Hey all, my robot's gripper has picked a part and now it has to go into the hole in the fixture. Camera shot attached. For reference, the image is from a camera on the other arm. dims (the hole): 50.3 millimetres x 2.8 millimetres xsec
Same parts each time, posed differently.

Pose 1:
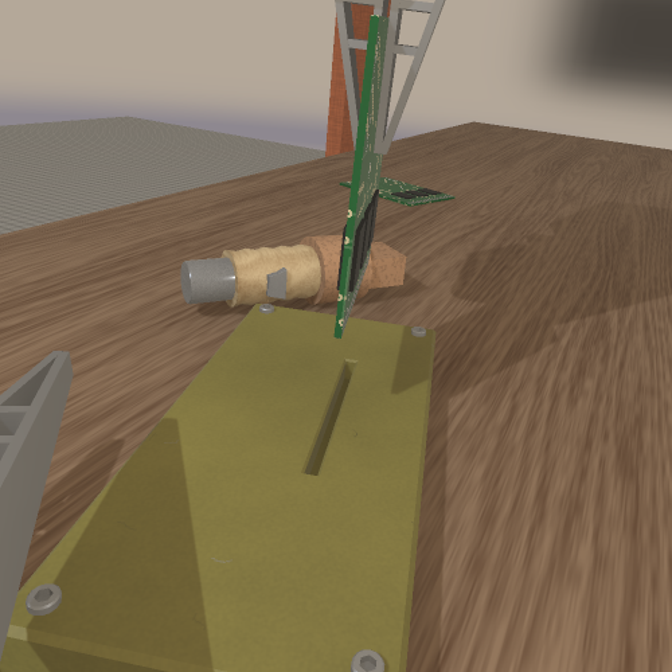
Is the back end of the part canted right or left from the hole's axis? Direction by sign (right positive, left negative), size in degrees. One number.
1
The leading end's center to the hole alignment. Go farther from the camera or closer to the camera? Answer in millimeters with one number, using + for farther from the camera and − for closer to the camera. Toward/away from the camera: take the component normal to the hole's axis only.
-15.8
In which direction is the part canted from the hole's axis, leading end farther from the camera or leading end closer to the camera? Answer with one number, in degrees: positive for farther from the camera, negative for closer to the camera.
2
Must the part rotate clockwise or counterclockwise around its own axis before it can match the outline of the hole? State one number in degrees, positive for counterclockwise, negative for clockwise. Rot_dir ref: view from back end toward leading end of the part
-1
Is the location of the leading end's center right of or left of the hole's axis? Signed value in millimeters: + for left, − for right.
-2.2
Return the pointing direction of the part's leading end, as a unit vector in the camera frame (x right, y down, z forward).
[-0.12, 0.92, 0.37]

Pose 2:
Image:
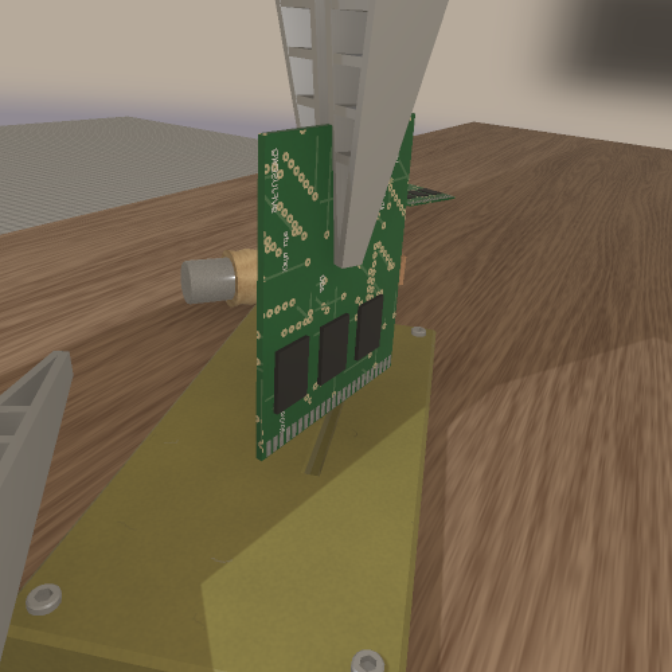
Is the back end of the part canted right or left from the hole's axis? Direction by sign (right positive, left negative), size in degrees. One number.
-2
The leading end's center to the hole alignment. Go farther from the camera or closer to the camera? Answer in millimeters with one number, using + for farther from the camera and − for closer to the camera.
5.1
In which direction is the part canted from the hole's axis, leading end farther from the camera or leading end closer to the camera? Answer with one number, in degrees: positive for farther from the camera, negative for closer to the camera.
2
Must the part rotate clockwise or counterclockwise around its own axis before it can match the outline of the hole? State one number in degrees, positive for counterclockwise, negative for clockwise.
26
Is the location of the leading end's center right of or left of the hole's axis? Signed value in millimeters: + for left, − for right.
0.5
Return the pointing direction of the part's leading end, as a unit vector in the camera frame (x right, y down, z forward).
[-0.07, 0.93, 0.37]

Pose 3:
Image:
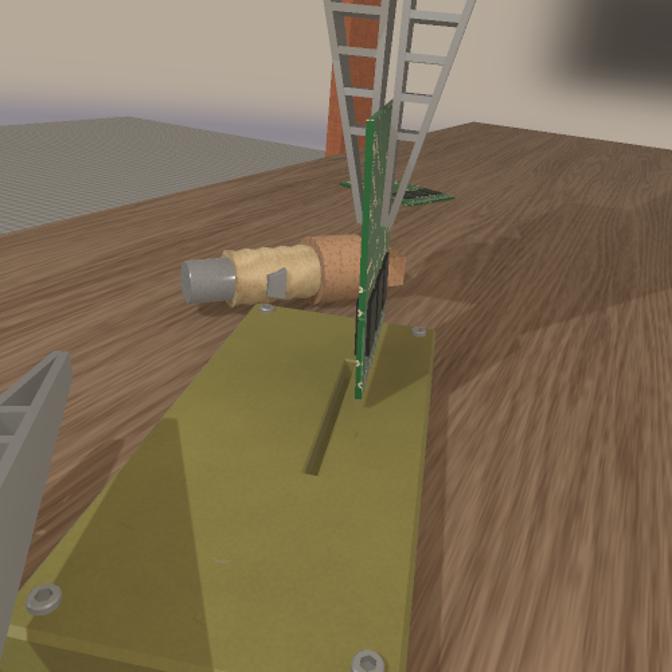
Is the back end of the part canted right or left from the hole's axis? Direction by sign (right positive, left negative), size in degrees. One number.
-3
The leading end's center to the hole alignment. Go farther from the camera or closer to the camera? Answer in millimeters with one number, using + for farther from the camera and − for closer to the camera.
-23.3
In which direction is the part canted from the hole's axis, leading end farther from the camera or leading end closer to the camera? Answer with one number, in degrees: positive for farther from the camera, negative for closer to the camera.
1
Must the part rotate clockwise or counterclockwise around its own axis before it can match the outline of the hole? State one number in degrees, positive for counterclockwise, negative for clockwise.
0
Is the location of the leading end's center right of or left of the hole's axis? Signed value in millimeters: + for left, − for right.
-8.2
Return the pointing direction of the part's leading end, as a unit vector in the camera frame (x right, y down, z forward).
[-0.04, 0.94, 0.35]

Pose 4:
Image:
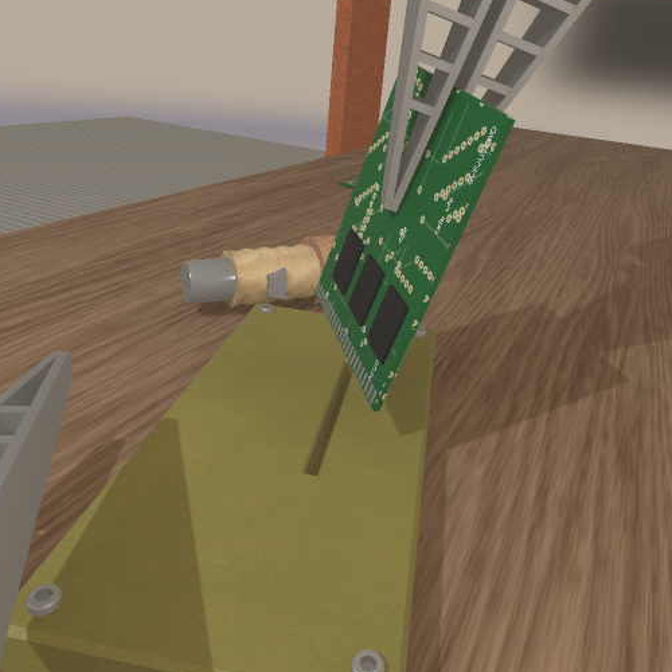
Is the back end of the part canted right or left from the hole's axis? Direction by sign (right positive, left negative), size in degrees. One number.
15
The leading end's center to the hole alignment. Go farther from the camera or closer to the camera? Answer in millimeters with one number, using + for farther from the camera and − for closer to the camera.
-6.0
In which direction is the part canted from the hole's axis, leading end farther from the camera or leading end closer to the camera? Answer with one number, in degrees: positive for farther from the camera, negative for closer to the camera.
3
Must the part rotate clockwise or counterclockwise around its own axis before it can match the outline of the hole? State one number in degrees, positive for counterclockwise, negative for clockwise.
-29
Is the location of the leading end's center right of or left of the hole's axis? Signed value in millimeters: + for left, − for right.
-0.6
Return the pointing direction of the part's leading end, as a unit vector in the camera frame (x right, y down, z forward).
[-0.35, 0.86, 0.37]

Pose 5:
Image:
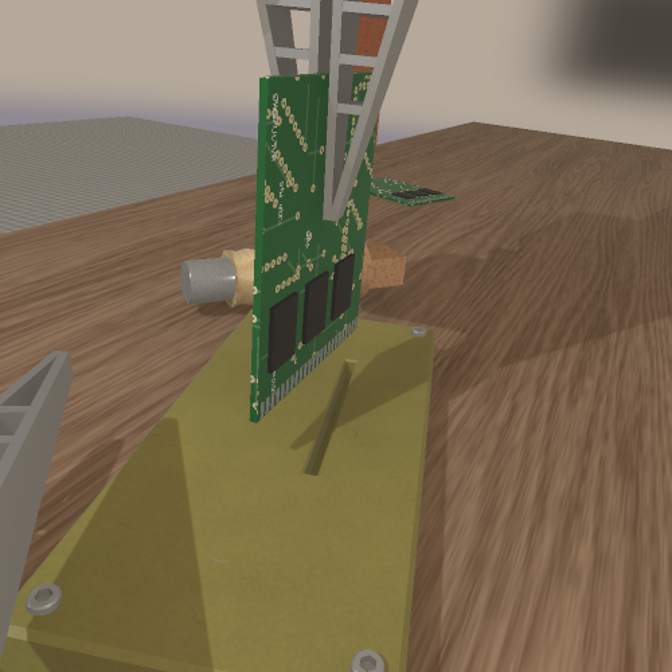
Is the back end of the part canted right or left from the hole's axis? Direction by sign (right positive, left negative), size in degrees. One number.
0
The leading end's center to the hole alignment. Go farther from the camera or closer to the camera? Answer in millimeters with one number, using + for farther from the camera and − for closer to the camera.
2.9
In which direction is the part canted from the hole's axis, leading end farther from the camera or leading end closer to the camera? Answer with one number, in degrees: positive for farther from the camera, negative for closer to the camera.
1
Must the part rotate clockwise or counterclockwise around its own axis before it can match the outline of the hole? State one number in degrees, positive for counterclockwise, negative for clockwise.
15
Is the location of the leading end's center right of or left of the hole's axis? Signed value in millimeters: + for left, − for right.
6.2
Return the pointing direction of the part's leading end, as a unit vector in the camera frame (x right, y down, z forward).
[-0.09, 0.93, 0.36]
